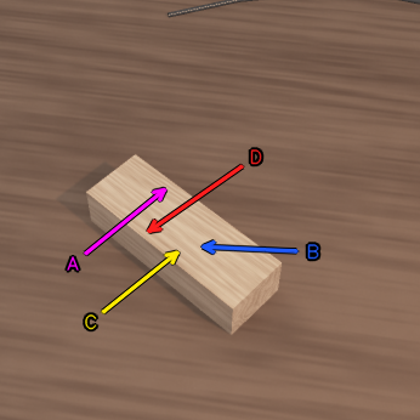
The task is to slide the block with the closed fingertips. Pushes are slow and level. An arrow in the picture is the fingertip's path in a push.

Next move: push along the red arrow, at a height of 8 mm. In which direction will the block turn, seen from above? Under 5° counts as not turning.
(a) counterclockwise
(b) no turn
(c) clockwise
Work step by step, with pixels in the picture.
The push goes from (241, 166) to (149, 230).
In the picture, it goes mostly left.
The center of mass is at (181, 240). Projected to the push's height, it's at (181, 245).
The push's line passes above the center of mass.
Pushing left, above the center of mass, turns it counterclockwise.
Answer: a
